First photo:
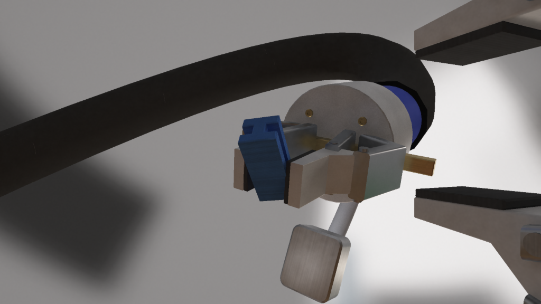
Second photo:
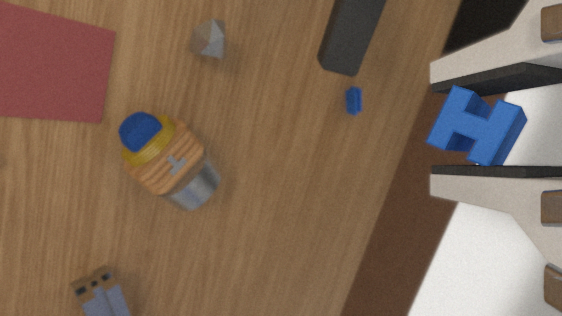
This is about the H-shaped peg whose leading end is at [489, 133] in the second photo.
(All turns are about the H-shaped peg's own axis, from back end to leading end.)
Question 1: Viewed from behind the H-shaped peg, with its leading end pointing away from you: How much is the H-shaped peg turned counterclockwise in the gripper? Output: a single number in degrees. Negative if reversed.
-25.2
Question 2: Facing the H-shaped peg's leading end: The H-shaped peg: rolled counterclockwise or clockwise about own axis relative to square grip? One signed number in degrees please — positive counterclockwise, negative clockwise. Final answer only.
25.2
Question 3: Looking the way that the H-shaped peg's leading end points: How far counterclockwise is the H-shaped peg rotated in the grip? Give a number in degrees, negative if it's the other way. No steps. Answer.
-25.2
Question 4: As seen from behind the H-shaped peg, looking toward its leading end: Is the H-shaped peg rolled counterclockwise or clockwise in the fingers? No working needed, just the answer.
clockwise
